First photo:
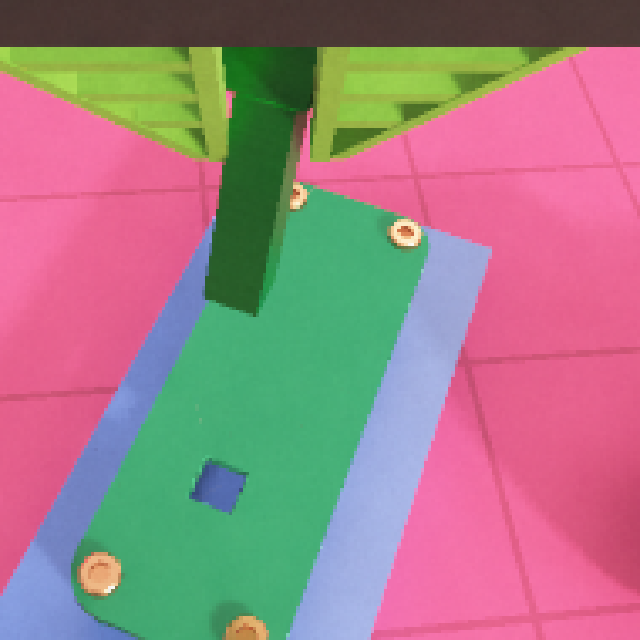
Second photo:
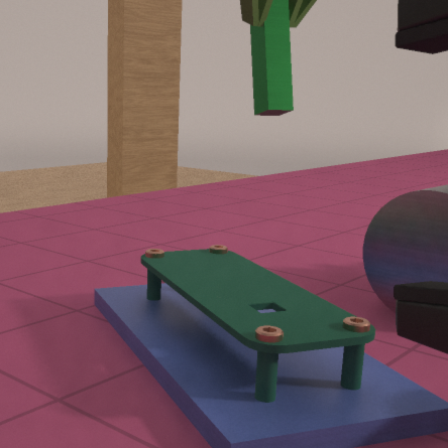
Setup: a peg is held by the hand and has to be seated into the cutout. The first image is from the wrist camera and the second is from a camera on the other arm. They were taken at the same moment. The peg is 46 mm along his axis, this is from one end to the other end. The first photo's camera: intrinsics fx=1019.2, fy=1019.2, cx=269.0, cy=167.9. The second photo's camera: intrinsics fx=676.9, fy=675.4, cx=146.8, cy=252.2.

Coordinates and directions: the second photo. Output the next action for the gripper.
Swing the peg's upper end 6 deg to the right and 12 deg nearer to the camera, pivoting on its tip. Move the peg 1.5 mm to the right and 3.9 mm nearer to the camera. Then slide it straight in.

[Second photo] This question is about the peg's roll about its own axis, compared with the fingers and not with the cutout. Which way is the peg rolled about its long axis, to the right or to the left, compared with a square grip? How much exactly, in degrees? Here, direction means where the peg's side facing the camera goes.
left, 19 deg

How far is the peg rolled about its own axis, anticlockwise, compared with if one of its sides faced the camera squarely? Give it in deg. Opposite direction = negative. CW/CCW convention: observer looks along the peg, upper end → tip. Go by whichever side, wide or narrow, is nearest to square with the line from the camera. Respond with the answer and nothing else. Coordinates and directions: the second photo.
31
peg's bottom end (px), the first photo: [239, 289]
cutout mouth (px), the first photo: [218, 484]
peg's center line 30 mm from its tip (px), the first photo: [273, 95]
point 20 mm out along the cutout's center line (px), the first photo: [219, 428]
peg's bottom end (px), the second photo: [273, 112]
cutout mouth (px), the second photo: [267, 307]
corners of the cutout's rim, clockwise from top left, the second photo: [248, 304], [272, 302], [286, 310], [261, 312]
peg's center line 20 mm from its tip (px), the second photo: [270, 35]
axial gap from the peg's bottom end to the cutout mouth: 51.6 mm
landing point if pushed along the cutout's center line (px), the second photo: [261, 302]
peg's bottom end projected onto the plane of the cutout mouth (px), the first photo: [231, 464]

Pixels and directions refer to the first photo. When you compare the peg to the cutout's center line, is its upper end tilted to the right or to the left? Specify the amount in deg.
right, 6 deg

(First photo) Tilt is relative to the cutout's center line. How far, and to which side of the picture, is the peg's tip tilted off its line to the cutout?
6° to the left
